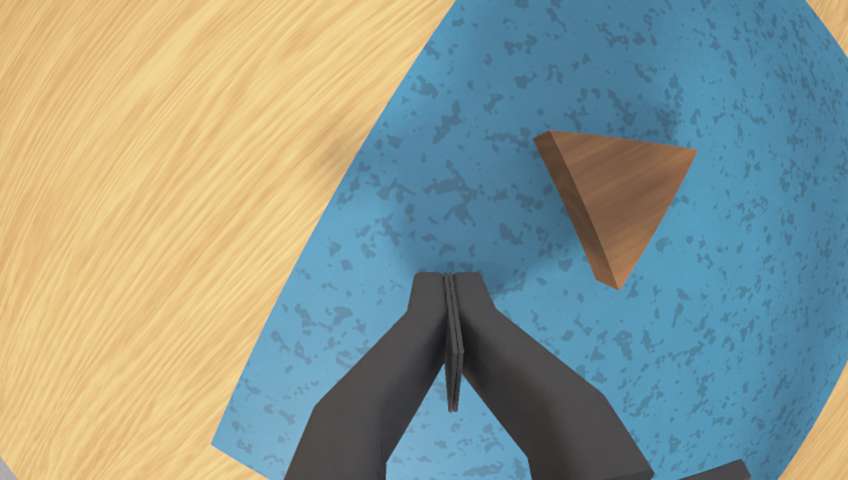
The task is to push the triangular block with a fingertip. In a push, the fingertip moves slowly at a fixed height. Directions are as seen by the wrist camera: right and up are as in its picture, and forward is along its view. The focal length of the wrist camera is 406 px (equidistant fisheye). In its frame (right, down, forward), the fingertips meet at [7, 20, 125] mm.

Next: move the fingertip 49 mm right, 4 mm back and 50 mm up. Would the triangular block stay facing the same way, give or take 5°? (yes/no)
no

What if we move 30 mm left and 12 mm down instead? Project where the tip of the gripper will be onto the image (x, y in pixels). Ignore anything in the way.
[351, 338]
